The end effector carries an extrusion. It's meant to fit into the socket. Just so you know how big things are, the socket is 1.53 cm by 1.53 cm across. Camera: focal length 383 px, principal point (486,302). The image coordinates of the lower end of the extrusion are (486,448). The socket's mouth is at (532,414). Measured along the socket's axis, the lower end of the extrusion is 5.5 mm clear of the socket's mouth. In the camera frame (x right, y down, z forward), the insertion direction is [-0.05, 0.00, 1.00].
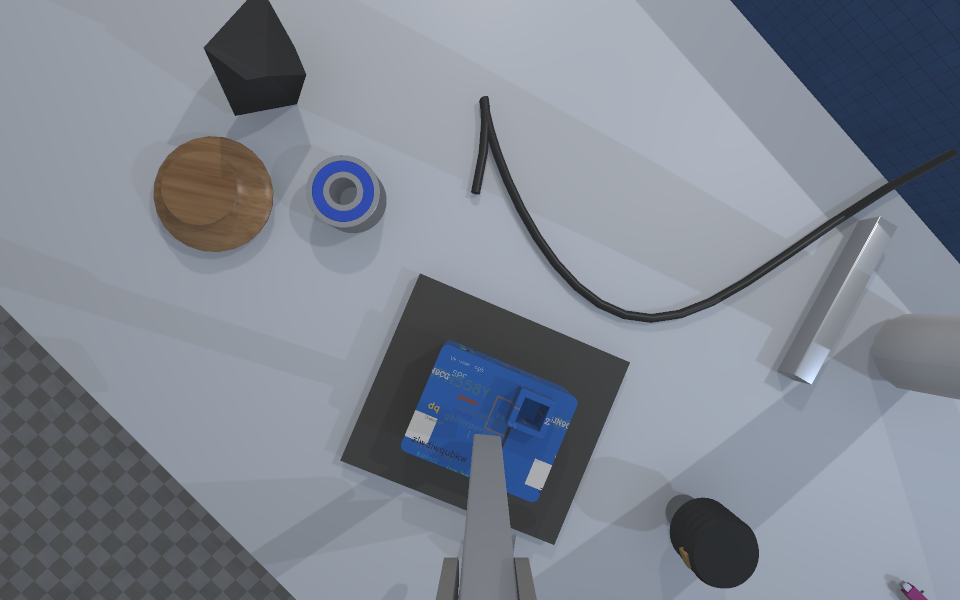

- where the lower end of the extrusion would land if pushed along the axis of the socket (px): (485,444)
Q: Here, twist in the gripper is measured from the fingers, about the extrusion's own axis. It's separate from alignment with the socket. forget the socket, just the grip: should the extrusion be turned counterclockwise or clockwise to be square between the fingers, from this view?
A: counterclockwise
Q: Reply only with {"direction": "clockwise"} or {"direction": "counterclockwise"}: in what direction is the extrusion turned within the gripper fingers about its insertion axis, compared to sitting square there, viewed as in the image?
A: {"direction": "clockwise"}
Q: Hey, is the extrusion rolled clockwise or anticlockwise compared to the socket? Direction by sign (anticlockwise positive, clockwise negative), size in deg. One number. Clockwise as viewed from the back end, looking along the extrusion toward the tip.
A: 17
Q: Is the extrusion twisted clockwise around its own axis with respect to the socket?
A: no
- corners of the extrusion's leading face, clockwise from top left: (473,433), (501,436), (498,463), (471,460)
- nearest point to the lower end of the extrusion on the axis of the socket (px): (534,417)
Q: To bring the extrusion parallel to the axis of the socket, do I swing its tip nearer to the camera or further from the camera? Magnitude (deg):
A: nearer, 1°
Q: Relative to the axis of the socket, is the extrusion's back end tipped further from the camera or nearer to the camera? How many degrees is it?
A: nearer, 1°
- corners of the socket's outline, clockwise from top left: (525,397), (549,407), (539,432), (514,422)
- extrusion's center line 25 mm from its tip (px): (486,468)
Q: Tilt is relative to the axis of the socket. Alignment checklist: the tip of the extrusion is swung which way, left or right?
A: right
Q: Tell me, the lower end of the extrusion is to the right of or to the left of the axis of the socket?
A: left
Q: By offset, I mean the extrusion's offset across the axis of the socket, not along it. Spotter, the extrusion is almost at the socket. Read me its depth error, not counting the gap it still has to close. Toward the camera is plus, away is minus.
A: -7.7 mm
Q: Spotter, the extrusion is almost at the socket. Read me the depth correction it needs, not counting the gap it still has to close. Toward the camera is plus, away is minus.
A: +7.7 mm
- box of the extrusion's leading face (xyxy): [471, 433, 501, 463]
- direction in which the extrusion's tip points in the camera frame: [0.00, 0.00, 1.00]
